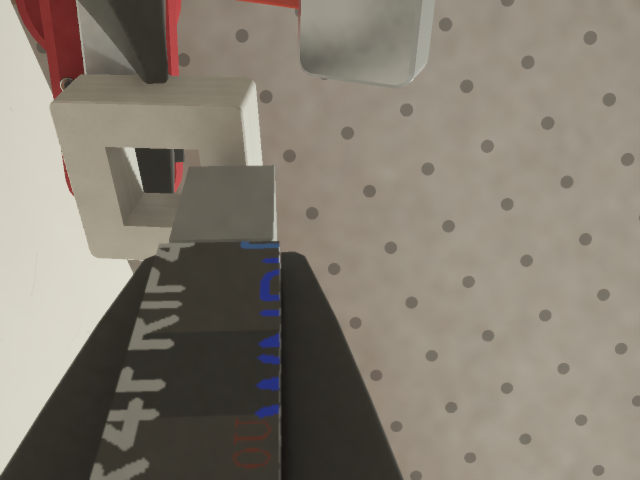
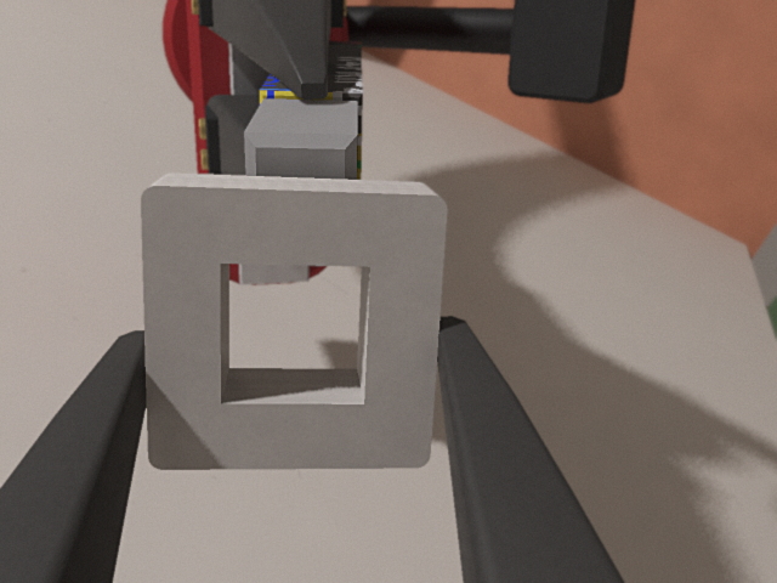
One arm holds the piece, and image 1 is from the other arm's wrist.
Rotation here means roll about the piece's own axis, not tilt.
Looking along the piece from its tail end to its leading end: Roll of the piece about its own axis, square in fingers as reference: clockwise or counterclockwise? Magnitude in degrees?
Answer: 5° clockwise
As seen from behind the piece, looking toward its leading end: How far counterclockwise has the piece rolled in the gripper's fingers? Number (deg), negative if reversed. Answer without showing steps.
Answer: -5
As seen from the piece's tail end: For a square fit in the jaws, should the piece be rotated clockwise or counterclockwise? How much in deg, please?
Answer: 5° counterclockwise
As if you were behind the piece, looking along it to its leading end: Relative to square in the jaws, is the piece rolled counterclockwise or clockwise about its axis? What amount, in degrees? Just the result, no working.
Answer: 5° clockwise
